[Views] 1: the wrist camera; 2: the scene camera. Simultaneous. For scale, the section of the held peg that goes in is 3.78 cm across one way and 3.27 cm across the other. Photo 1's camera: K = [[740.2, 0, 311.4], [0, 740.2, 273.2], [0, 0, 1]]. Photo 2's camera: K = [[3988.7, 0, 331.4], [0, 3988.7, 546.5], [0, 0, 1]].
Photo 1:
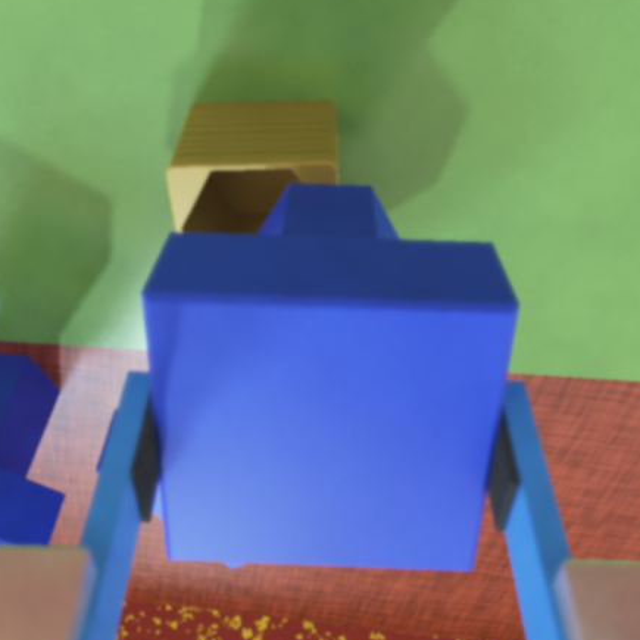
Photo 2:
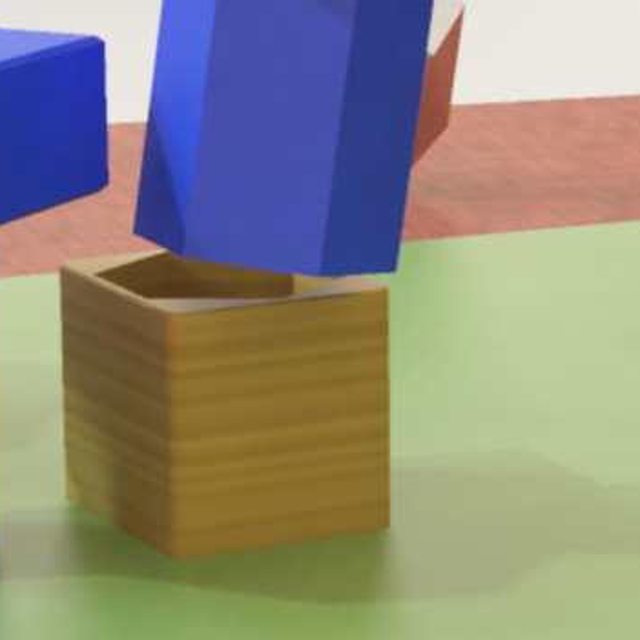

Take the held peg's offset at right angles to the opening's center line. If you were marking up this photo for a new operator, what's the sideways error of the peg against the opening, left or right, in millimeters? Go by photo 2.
Right, 6.1 mm

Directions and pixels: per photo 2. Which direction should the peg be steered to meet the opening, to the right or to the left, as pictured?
It should be steered to the left.

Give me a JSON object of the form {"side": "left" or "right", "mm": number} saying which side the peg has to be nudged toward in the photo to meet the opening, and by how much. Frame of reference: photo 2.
{"side": "left", "mm": 6.1}

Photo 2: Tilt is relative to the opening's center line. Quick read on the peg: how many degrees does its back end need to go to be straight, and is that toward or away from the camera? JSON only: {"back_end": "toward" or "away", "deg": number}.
{"back_end": "toward", "deg": 4}

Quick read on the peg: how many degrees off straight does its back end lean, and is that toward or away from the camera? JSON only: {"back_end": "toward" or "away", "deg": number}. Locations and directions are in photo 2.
{"back_end": "away", "deg": 4}

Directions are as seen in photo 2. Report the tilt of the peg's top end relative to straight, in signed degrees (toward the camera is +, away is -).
-4°

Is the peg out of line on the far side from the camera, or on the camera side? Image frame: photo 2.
On the camera side, 16.7 mm.

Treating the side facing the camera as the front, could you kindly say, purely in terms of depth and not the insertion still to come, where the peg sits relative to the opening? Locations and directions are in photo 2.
In front of it

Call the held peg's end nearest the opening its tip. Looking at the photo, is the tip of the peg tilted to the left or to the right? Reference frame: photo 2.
To the left.

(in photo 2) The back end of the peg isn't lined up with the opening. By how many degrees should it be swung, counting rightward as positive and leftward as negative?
-8°

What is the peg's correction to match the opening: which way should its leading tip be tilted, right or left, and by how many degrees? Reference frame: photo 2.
Right, 8 degrees
